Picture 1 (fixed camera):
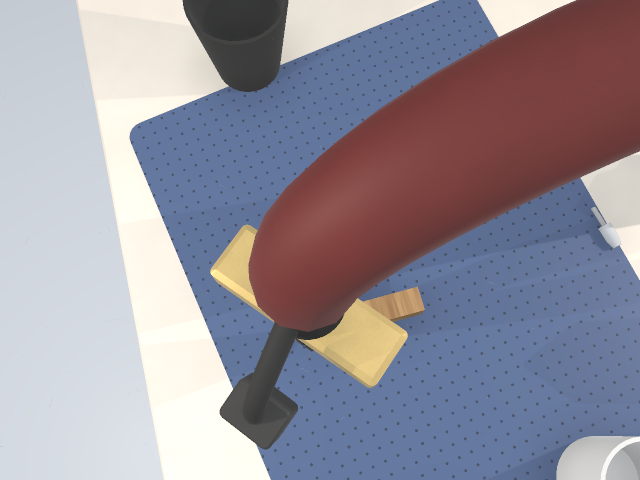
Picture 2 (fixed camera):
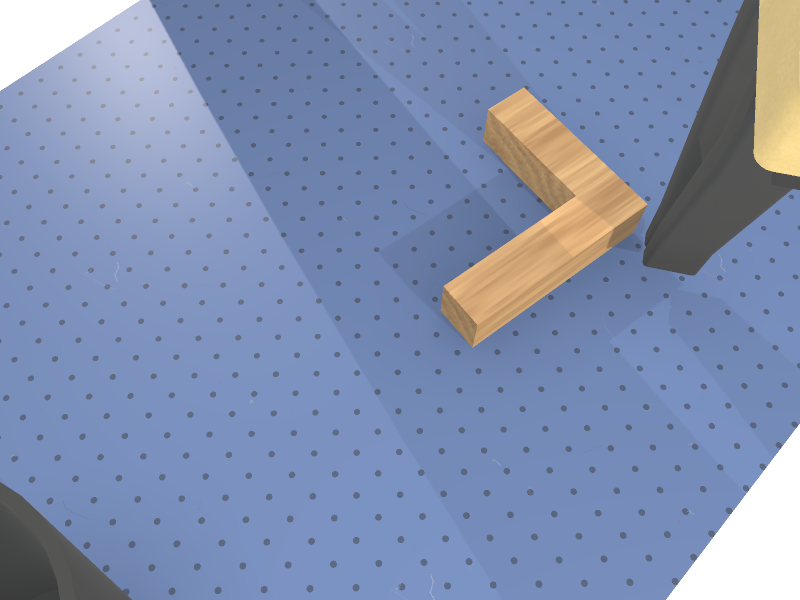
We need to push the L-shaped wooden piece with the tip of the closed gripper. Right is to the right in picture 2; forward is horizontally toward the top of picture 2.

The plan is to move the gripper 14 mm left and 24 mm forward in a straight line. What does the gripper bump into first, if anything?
The L-shaped wooden piece
